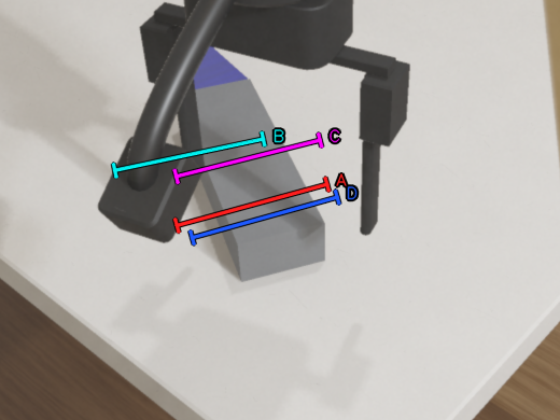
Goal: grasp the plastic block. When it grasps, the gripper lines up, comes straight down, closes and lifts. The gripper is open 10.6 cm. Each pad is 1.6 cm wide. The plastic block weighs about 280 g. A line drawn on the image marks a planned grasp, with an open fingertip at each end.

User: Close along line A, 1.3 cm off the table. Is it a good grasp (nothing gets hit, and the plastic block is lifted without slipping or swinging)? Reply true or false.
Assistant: true
